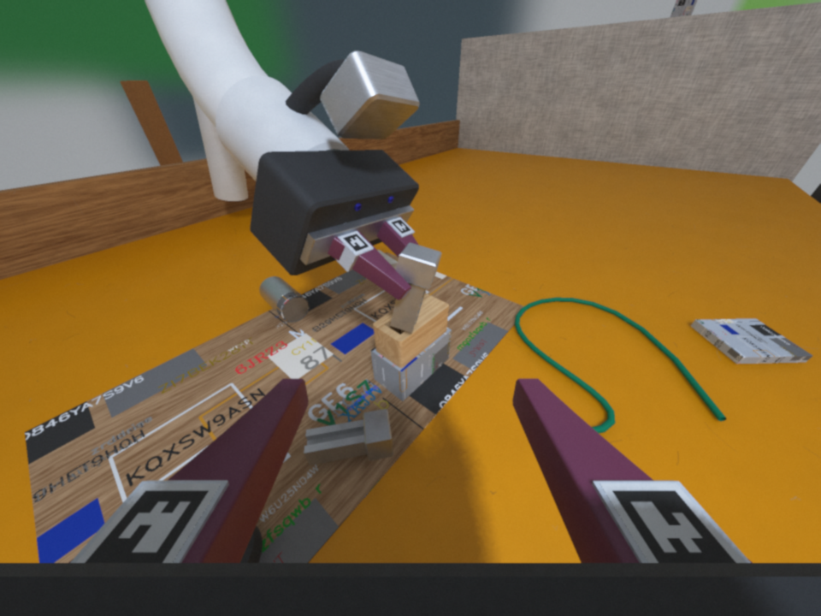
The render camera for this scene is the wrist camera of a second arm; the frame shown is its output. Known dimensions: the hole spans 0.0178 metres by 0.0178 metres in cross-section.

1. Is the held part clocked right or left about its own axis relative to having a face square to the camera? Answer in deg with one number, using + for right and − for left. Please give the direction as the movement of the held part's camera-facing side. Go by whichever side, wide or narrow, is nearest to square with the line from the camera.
-7

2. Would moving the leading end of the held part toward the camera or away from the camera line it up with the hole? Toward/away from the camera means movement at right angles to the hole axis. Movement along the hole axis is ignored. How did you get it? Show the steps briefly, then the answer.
Bottom at [404, 323], hole at [400, 323]
Gap along the axis ≈ 5.0 mm
Pushed straight in, it lands at [404, 328]
Its miss has a component of 4.3 px toward the camera
Scale that way ≈ 0.83 px/mm
Offset = 4.3 / 0.83 = 5.2 mm
Answer: away

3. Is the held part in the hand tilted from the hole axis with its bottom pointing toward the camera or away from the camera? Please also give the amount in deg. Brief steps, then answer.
If it were straight, the held part would be seen about 50° from end-on
It's seen about 53° from end-on
Its back end leans 53 - 50 = 3° away from the camera, so its bottom points toward the camera
Answer: toward, 3°

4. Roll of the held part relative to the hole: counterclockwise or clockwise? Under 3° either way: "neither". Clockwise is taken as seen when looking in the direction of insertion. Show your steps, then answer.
Across its bottom, its midline runs from [393, 319] to [414, 326]
Matched to the hole, that would run from [396, 317] to [412, 329]
So it's rolled about 27° counterclockwise
Answer: counterclockwise

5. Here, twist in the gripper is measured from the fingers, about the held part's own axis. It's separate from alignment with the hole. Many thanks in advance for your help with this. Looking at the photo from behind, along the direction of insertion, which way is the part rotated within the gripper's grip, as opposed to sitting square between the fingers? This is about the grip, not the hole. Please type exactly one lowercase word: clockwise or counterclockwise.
counterclockwise

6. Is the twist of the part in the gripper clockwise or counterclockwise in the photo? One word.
counterclockwise

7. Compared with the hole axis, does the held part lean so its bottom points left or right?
left
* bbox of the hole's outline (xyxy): [385, 314, 414, 334]
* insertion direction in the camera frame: [0.01, 0.80, 0.60]
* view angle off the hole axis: 50°
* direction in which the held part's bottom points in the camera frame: [-0.21, 0.81, 0.55]
